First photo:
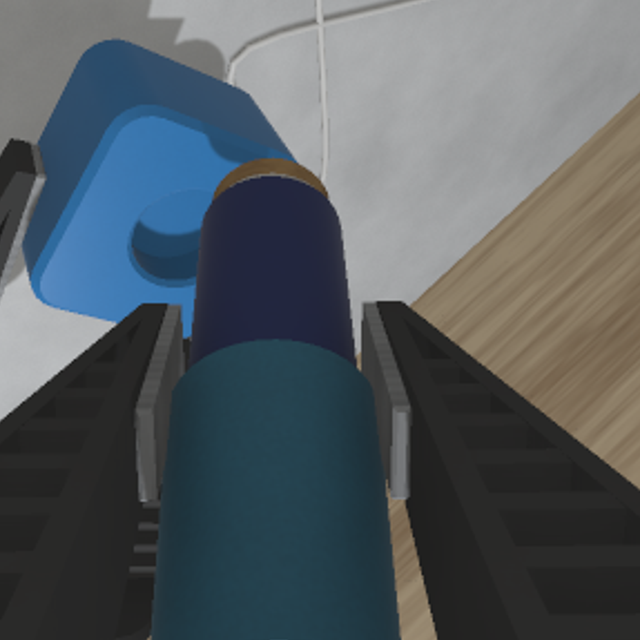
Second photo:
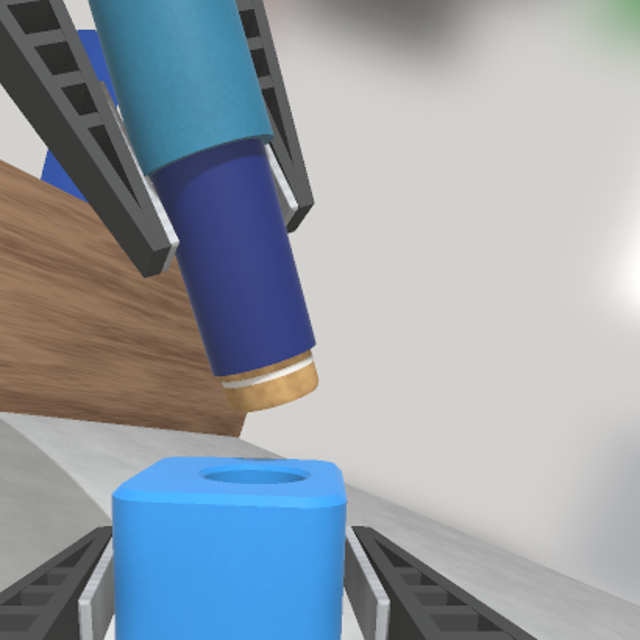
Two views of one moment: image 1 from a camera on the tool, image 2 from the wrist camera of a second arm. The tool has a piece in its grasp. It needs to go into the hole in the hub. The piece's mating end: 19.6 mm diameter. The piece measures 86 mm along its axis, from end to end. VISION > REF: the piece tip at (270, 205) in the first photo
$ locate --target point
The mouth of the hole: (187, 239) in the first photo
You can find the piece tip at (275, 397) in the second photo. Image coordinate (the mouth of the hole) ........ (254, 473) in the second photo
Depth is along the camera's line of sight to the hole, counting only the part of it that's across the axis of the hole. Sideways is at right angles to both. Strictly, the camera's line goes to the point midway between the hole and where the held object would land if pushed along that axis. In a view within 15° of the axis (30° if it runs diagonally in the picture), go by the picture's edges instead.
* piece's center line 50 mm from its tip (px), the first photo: (273, 431)
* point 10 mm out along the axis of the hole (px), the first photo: (202, 271)
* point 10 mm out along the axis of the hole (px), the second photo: (255, 421)
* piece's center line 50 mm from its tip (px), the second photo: (203, 148)
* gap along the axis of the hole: 13.6 mm
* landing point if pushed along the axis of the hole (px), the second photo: (273, 460)
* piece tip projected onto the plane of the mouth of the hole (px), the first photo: (245, 164)
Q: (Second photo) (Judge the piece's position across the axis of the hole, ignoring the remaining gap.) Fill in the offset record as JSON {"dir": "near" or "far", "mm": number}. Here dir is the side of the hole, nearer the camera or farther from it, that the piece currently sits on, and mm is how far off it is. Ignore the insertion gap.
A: {"dir": "far", "mm": 17.3}
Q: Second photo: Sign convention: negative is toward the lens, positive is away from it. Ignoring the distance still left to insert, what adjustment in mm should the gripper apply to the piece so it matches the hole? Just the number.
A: -17.3
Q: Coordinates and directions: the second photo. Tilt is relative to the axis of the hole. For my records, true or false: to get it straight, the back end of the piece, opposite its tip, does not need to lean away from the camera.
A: False
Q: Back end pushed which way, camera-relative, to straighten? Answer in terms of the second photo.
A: Away from the camera.
